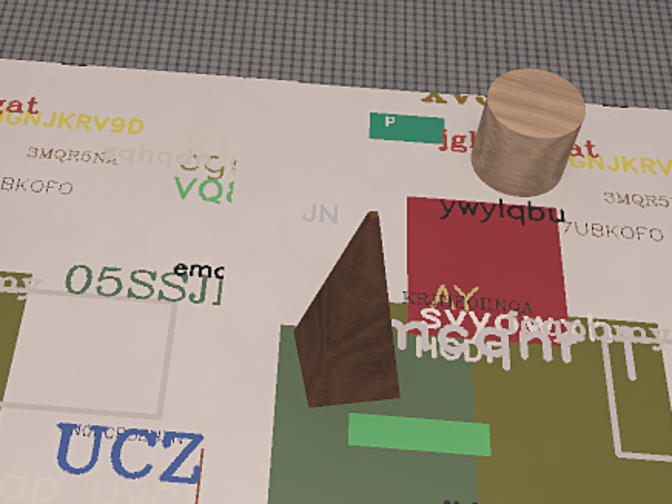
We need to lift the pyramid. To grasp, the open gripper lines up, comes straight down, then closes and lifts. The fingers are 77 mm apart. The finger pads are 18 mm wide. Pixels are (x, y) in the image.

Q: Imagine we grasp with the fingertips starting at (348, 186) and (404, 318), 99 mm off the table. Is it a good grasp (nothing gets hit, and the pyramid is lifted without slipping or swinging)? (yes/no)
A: yes
